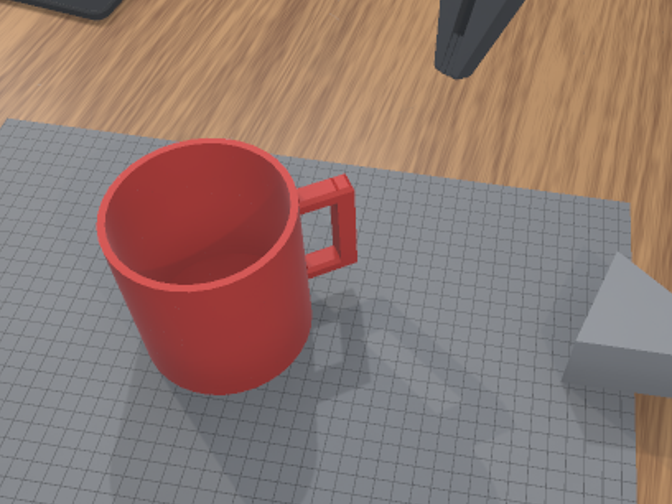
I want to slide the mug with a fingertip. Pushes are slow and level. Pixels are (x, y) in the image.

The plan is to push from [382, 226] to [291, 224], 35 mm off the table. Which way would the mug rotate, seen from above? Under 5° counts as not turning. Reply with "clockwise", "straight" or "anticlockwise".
anticlockwise
